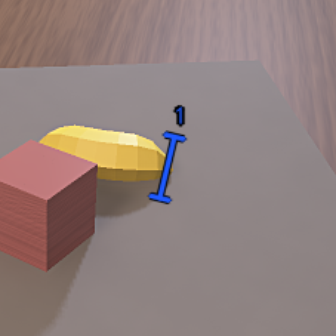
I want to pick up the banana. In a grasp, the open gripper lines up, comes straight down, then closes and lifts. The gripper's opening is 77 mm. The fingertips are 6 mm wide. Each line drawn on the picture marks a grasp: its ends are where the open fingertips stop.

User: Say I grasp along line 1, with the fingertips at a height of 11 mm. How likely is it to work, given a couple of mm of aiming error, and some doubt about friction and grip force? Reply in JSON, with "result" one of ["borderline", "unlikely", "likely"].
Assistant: {"result": "unlikely"}
